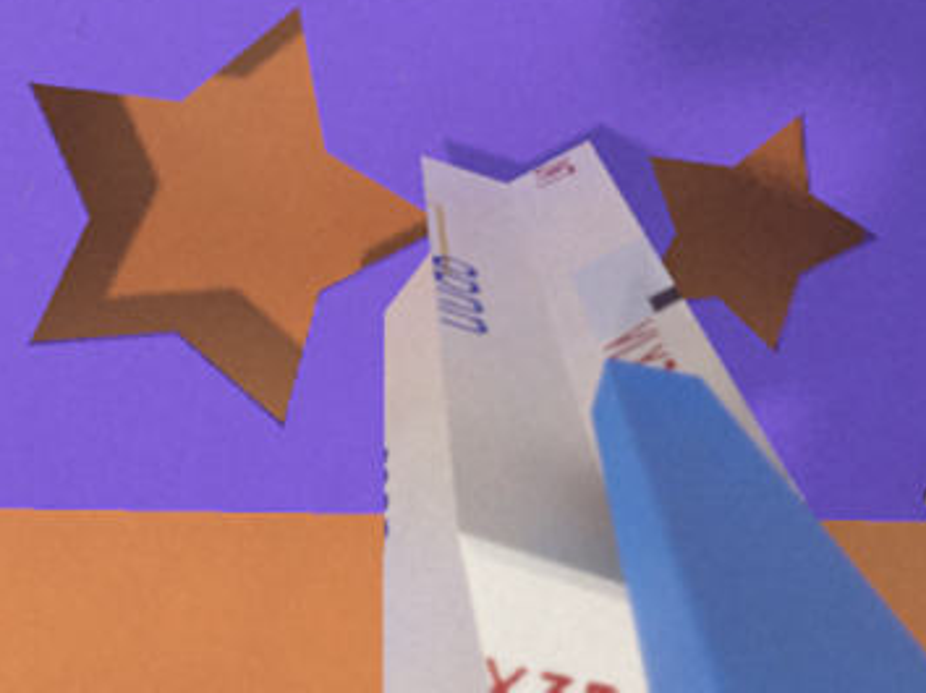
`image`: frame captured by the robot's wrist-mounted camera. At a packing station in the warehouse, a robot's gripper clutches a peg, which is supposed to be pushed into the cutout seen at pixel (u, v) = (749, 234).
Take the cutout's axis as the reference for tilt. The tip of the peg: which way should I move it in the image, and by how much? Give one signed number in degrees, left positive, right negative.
4°
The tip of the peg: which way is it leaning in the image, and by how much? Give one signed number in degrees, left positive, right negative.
-4°
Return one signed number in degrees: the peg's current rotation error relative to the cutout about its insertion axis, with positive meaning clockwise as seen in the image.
10
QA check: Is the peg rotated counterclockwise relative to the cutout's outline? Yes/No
No
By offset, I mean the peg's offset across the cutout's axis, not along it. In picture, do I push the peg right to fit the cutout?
Yes
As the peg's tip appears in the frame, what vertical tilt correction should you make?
Tip tilted up
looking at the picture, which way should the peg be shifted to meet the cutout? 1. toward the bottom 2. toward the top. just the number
1
